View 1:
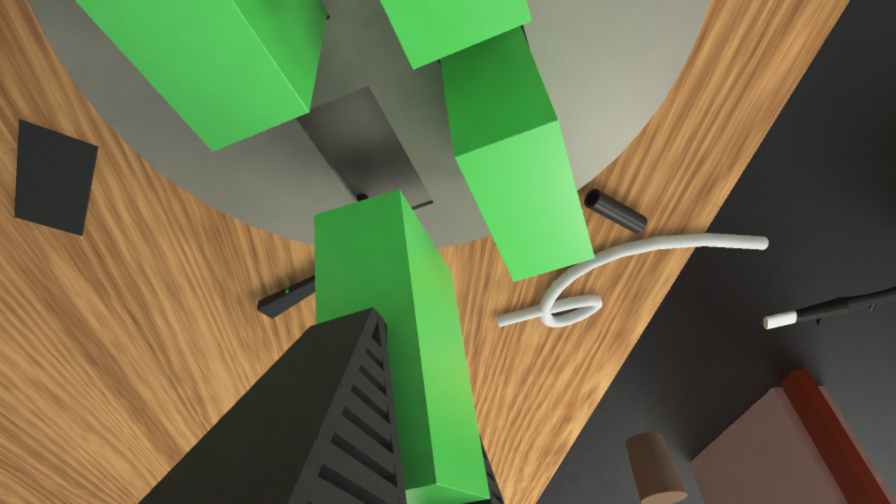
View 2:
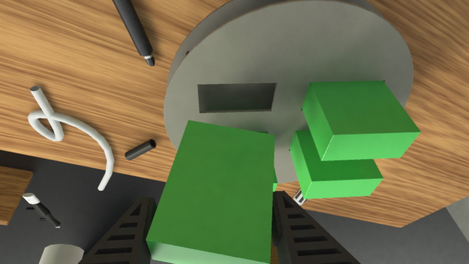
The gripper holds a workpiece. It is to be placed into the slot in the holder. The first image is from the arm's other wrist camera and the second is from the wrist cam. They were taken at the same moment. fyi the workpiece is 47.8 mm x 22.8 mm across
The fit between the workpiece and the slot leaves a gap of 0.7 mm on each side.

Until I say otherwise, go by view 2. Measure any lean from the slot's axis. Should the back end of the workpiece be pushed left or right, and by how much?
Right, 12°
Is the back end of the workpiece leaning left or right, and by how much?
Left, 12°
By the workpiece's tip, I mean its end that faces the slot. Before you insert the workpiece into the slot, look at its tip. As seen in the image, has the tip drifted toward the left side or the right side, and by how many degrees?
The right side, 12 degrees
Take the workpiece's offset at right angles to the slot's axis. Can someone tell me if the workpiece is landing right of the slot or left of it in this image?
It's landing left of it.
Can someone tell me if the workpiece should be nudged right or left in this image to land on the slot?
It should be nudged right.
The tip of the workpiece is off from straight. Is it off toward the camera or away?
away
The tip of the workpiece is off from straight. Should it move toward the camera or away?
toward
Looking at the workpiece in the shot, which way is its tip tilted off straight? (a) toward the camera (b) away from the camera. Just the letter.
b
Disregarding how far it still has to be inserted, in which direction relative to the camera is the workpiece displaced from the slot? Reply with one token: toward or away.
away
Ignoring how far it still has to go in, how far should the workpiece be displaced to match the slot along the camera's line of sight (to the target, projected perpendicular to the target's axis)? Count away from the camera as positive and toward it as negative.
-3 mm
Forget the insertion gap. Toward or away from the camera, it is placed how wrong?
Too far away from the camera
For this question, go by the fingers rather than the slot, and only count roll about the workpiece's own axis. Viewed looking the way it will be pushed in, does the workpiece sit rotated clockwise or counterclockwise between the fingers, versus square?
clockwise
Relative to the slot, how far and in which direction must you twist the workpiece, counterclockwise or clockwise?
Twist it 4° counterclockwise.
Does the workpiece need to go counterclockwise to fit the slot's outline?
Yes
